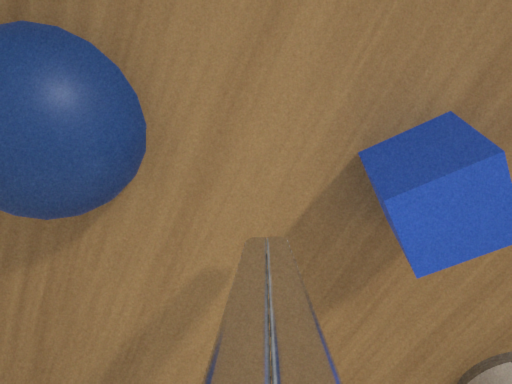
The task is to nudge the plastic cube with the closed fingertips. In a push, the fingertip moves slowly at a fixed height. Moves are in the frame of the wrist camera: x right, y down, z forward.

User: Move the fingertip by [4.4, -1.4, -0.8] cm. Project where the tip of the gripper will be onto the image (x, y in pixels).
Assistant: [401, 201]

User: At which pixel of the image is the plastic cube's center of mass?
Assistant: [434, 192]

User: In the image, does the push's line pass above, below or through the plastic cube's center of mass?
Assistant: Through it

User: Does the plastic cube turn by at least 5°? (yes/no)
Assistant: no

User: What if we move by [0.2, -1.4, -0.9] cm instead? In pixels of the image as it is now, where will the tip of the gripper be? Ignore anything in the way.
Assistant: [272, 201]

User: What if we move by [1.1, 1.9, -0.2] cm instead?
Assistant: [298, 295]
